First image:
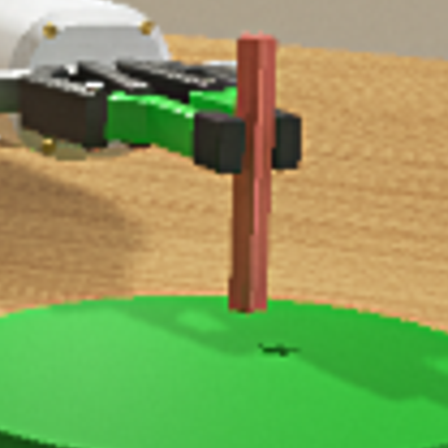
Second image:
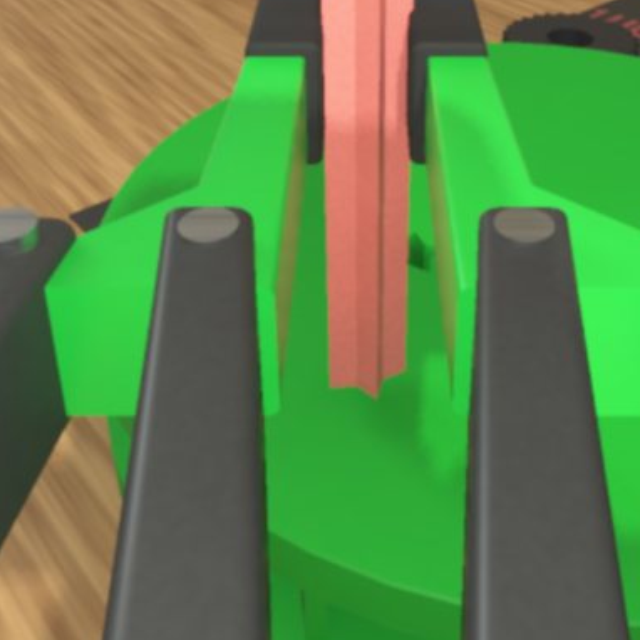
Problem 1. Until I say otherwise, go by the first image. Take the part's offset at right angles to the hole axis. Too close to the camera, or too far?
Too far.
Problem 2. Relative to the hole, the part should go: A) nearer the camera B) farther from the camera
A
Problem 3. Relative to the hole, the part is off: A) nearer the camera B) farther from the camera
B
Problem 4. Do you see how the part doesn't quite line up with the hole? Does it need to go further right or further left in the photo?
It needs to go further right.
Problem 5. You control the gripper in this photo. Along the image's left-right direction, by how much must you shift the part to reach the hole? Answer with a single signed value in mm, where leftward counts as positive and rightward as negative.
-9 mm
